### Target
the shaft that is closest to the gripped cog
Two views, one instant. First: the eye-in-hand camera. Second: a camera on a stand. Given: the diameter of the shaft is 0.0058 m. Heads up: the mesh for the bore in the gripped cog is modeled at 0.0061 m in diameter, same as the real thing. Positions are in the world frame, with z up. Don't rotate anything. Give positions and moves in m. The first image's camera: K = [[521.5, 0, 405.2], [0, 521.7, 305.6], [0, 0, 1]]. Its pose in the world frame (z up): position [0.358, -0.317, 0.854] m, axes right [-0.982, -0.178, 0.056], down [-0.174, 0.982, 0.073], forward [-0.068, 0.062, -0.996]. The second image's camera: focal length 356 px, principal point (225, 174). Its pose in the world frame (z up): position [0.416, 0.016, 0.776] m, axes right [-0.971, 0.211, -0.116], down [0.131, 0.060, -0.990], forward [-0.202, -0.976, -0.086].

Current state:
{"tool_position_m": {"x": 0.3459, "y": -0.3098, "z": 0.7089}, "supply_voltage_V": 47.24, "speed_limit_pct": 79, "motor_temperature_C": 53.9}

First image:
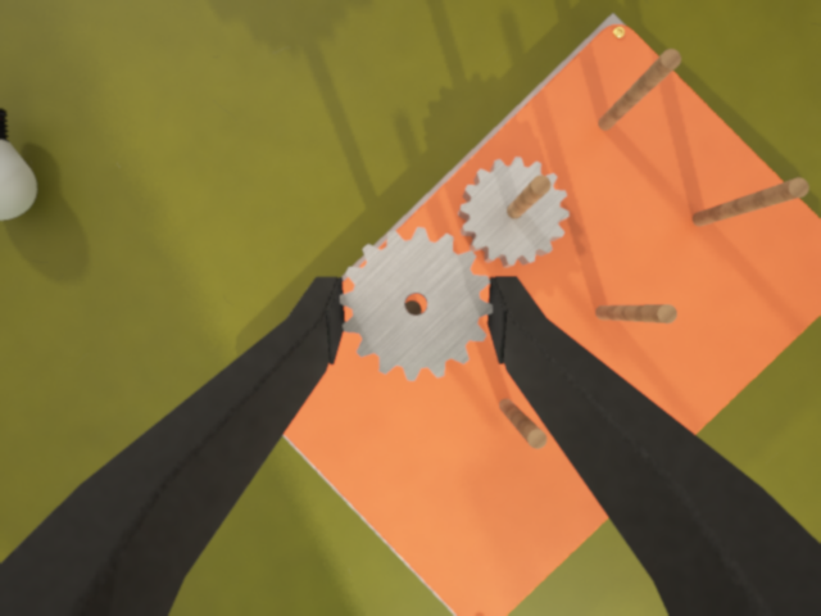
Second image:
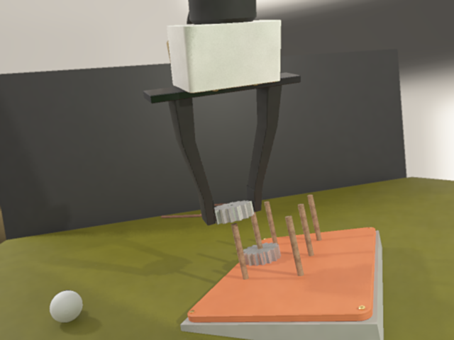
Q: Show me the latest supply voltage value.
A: 47.24 V
